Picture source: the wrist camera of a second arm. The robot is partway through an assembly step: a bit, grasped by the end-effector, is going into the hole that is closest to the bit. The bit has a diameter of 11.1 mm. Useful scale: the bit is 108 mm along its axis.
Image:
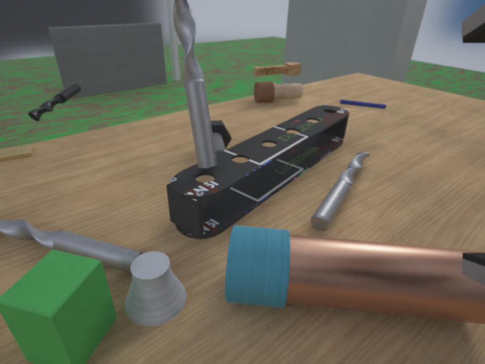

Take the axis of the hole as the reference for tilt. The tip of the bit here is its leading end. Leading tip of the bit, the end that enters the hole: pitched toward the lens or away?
Toward the lens
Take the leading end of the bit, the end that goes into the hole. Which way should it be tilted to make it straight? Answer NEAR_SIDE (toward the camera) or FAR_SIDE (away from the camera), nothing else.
FAR_SIDE
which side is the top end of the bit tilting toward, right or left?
left
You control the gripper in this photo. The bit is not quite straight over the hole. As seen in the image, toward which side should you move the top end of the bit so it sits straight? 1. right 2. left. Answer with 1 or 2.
1
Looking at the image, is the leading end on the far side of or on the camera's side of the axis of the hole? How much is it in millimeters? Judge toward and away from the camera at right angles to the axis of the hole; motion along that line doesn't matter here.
Far side, 6 mm
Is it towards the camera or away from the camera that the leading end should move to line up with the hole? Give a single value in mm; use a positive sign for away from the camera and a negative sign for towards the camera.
-6
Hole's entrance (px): [205, 177]
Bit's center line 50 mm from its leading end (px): [193, 77]
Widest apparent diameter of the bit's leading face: 15 px
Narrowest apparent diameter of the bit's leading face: 3 px
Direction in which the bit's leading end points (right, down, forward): [0.13, 0.95, 0.28]
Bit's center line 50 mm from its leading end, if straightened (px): [204, 79]
